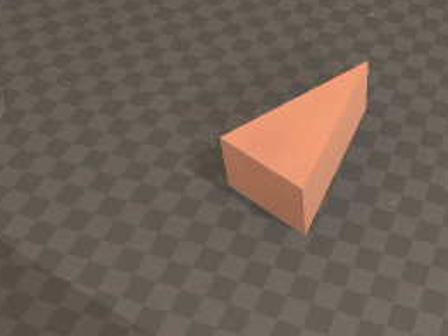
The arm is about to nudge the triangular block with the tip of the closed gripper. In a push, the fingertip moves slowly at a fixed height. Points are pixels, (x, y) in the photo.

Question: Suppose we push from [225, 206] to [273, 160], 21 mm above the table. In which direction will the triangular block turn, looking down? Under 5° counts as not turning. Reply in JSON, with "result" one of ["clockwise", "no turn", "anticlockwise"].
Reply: {"result": "no turn"}
